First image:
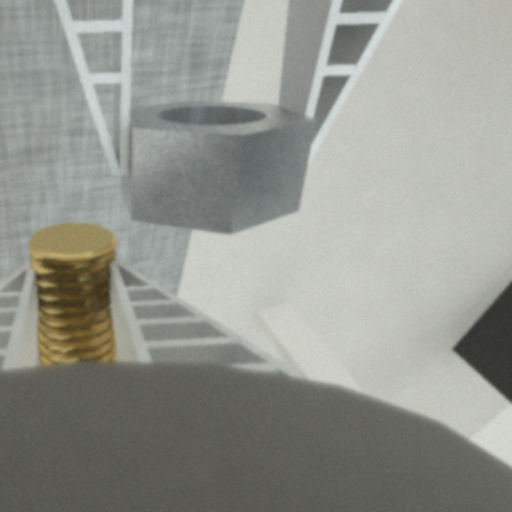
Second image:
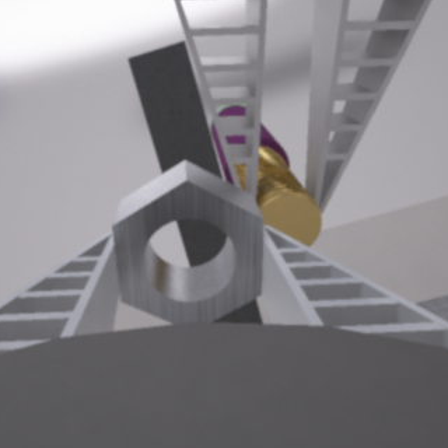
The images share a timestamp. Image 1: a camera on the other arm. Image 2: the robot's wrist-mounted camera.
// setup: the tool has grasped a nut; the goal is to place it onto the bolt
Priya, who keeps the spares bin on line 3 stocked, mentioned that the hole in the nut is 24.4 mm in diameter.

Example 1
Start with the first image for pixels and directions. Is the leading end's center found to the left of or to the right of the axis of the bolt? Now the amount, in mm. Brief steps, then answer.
Leading end at x=202, y=200, bolt at x=72, y=237
Gap along the axis ≈ 10.0 mm
Pushed straight on, it lands at x=199, y=237
Its miss has a component of 127.2 px right
Scale that way ≈ 3.84 px/mm
Offset = 127.2 / 3.84 = 33.1 mm
So: Right, 33.1 mm

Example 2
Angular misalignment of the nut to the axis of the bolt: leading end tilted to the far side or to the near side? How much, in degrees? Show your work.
If it were straight, the nut would be seen about 72° from end-on
It's seen about 71° from end-on
Its back end leans 72 - 71 = 1° to the near side, so its leading end points to the far side
So: Far side, 1 deg

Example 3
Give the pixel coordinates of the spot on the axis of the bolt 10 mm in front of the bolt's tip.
x=70, y=200

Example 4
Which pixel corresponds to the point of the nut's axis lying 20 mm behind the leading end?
x=209, y=116

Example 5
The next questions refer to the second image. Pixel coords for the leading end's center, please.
x=188, y=231

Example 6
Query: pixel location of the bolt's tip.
x=287, y=226

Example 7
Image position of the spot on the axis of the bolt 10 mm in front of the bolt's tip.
x=294, y=239

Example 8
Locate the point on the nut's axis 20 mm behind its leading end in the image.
x=189, y=261

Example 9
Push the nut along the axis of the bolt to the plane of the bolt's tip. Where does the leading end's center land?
x=187, y=219

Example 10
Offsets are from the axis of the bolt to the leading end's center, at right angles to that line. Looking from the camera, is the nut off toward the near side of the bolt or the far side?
Near side
